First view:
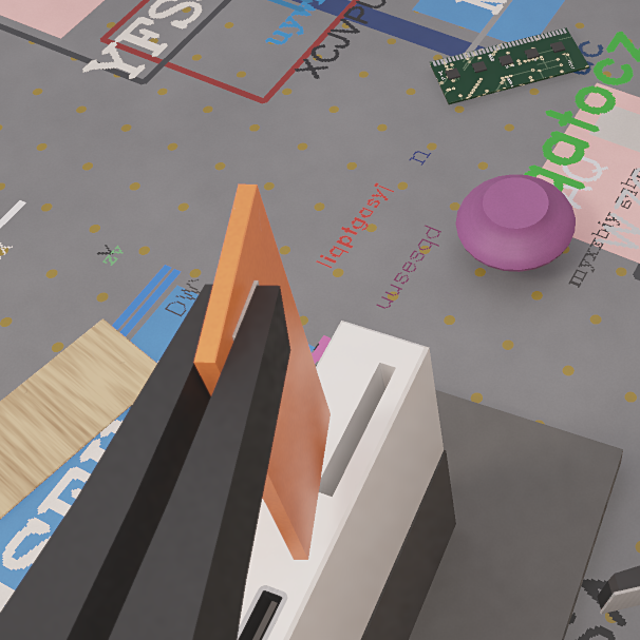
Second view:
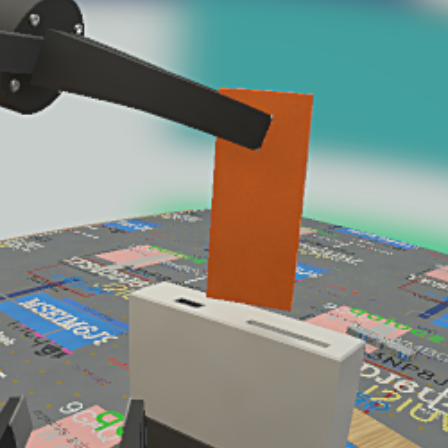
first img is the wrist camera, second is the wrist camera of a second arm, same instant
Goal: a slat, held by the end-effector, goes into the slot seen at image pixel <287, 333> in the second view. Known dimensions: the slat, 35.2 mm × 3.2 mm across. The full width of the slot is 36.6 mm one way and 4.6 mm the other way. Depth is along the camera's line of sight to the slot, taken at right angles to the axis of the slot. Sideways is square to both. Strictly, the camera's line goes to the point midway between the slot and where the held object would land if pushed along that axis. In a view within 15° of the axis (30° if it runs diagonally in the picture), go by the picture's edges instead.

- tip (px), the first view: [313, 483]
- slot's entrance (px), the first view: [356, 426]
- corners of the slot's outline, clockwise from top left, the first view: [379, 362], [396, 367], [332, 497], [314, 490]
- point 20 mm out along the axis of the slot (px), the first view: [345, 386]
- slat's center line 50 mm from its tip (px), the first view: [269, 373]
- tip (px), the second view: [248, 303]
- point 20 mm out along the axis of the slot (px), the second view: [292, 284]
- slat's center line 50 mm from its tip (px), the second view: [258, 180]
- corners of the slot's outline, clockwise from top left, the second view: [244, 322], [251, 319], [331, 344], [326, 348]
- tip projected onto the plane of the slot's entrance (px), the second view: [247, 319]
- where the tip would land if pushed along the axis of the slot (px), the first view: [318, 496]
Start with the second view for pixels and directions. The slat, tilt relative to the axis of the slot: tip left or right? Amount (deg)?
0°
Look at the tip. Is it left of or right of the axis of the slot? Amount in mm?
left, 16 mm
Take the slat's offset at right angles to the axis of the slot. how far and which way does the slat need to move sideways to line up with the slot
16 mm right
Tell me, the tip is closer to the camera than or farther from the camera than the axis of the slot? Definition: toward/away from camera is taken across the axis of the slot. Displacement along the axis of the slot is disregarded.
farther
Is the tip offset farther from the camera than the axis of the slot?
yes
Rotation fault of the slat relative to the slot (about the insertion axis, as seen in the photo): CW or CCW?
CCW
